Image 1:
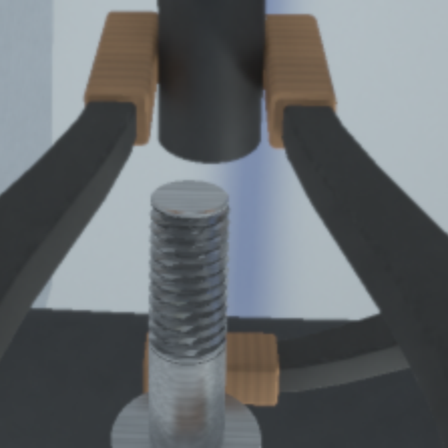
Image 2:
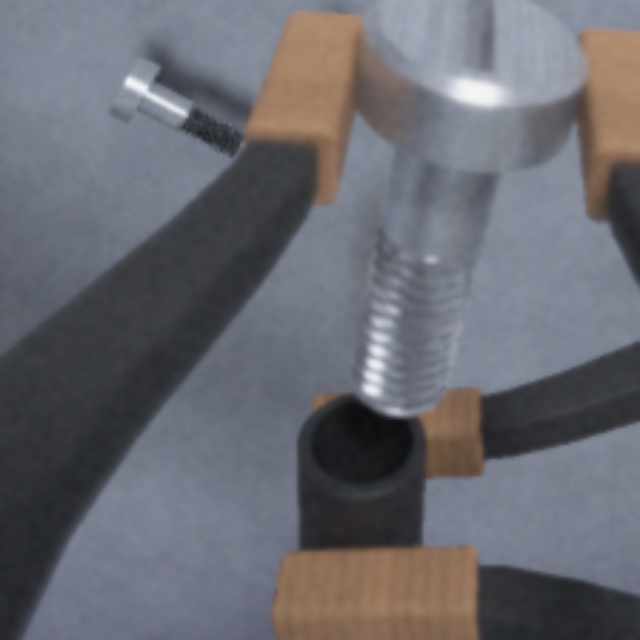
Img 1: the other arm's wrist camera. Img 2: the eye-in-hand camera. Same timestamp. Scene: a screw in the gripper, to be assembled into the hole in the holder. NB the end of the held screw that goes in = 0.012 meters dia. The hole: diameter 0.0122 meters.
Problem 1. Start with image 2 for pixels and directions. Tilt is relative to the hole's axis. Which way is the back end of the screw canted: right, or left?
It's canted right.
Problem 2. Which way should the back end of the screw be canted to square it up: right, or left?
It should be canted left.
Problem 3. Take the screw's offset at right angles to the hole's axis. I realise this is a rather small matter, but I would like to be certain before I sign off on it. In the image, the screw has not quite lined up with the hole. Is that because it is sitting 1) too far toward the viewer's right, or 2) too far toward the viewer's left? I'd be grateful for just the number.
1
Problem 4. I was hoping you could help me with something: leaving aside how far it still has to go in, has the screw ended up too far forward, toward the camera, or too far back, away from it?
back
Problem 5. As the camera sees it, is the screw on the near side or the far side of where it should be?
the far side
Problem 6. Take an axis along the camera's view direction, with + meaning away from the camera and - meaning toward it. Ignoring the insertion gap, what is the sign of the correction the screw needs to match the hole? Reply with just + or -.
-
